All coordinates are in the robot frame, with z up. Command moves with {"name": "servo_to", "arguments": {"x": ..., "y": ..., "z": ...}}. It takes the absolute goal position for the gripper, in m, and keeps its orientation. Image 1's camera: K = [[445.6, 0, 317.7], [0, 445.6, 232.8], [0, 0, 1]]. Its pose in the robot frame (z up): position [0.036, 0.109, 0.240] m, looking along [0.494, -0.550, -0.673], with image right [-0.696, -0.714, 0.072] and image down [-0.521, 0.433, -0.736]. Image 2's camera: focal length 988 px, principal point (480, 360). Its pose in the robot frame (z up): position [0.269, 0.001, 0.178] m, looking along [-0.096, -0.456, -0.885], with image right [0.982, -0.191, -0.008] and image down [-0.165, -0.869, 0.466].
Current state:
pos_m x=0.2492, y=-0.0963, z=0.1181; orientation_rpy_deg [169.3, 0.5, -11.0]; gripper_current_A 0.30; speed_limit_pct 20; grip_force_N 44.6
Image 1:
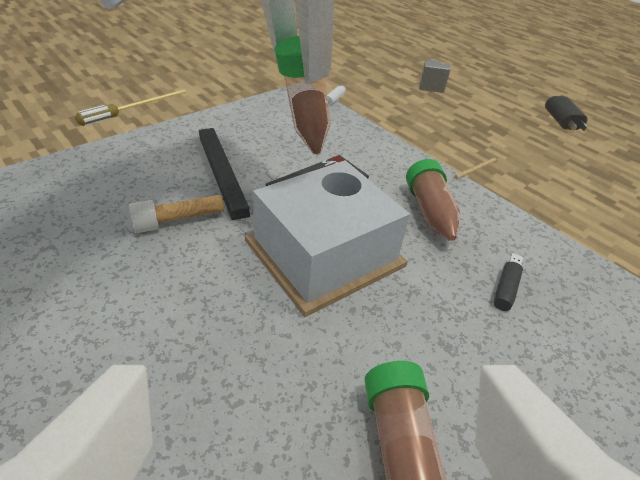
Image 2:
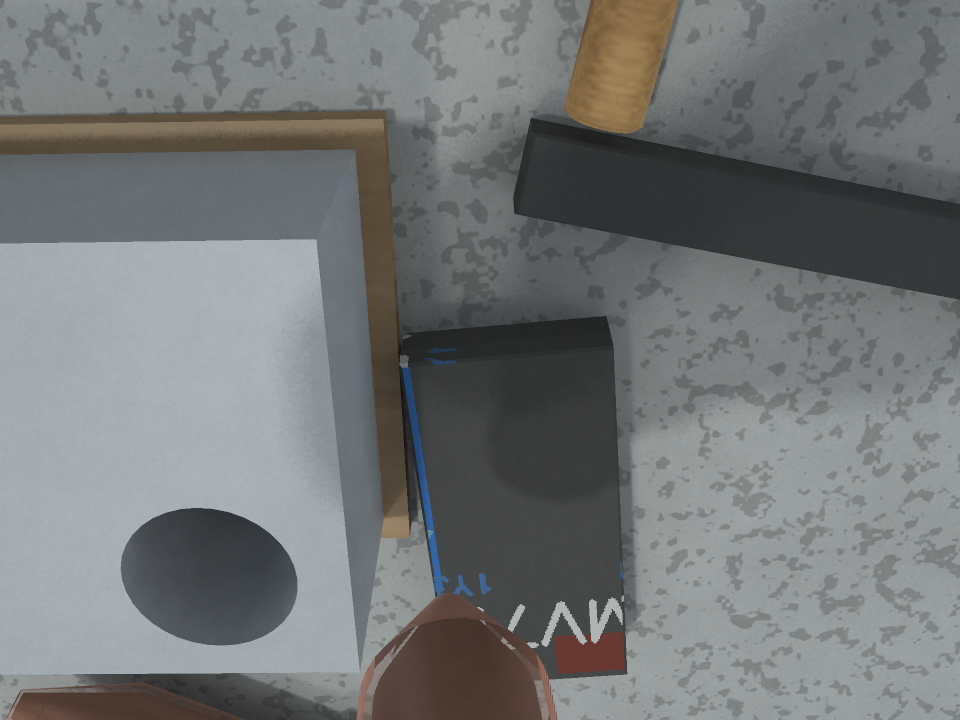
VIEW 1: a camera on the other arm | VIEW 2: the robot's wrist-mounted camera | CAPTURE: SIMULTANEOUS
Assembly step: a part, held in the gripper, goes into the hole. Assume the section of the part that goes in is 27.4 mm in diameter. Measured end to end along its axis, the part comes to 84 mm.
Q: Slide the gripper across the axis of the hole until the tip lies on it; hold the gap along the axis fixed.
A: {"name": "servo_to", "arguments": {"x": 0.2110, "y": -0.0846, "z": 0.1181}}

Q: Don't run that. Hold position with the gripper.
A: {"name": "servo_to", "arguments": {"x": 0.2492, "y": -0.0963, "z": 0.1181}}

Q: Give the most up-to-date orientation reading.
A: [169.3, 0.5, -11.0]
